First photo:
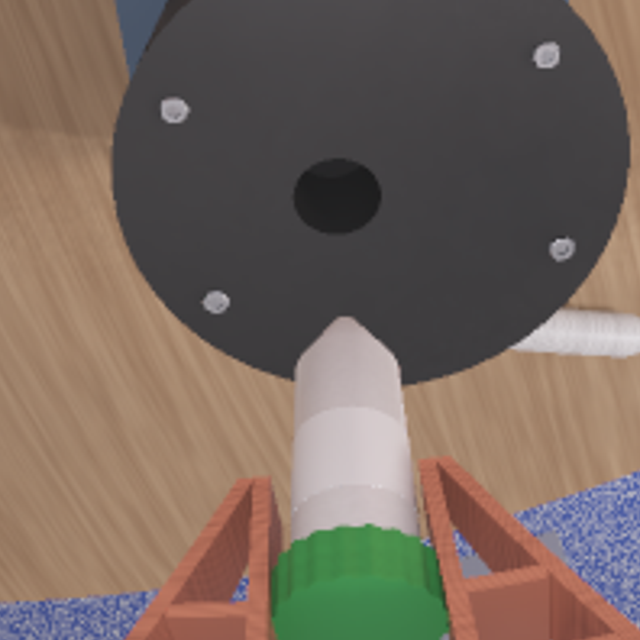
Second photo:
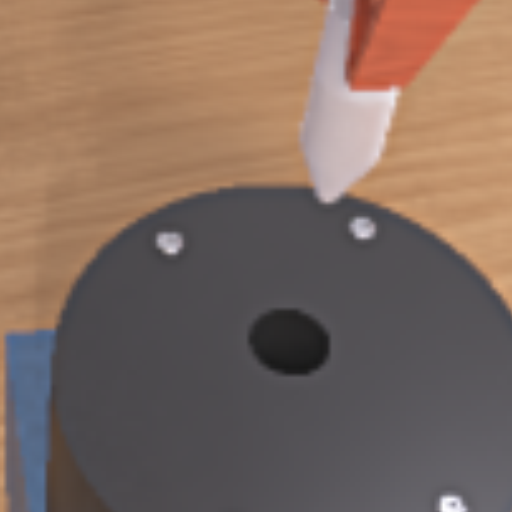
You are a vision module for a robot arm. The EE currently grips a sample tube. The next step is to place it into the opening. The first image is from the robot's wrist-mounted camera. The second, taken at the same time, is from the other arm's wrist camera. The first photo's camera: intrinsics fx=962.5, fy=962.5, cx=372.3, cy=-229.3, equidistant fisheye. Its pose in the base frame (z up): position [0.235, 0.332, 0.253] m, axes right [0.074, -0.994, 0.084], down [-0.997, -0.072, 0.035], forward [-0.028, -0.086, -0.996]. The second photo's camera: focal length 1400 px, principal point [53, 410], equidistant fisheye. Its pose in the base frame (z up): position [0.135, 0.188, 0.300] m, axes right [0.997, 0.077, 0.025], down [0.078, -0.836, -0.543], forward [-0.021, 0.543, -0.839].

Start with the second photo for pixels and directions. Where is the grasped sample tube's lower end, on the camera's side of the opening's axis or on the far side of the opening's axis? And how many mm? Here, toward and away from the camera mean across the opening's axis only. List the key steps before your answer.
The second photo: tip at [327, 194], opening at [289, 341]
The first photo: tip at [345, 325], opening at [337, 197]
Let g be the gap along the axis, d the offset away from the second photo's camera, and s the offset to the right in the second photo
s ≈ -0.4 mm
In the second photo it looks 21.5 mm out along the axis: 0.61 g + 0.8 d = 21.5
In the first photo it looks 15.9 mm out along the axis: 0.46 g - 0.34 d - 0.82 s = 15.9
Solving: g = 34.4 mm, d = 0.7 mm
So: 0.7 mm to the far side

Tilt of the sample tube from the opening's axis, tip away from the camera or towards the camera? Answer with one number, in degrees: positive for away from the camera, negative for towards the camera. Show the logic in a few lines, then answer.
If it were straight, the sample tube would be seen about 43° from end-on
It's seen about 45° from end-on
Its tail end leans 45 - 43 = 2° away from the camera, so its tip points towards the camera
So: -2

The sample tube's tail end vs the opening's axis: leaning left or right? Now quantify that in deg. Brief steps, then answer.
Tip at [327, 194]
10 mm back along its center line: [340, 144]
If it were straight, that would be at [339, 146]
The difference has a component of 0.0 px left
At about 7.35 px/mm, that's 0.0 / 7.35 = 0.0 mm
Its tail end leans asin(0.0 / 10) = 0° that way
So: 0°
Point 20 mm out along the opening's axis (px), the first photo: [345, 264]
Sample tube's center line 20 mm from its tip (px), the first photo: [349, 430]
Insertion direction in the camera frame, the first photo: [-0.08, -0.03, 1.00]
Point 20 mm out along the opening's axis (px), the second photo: [311, 263]
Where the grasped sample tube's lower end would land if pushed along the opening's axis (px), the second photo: [288, 337]
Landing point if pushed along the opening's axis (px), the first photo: [331, 198]
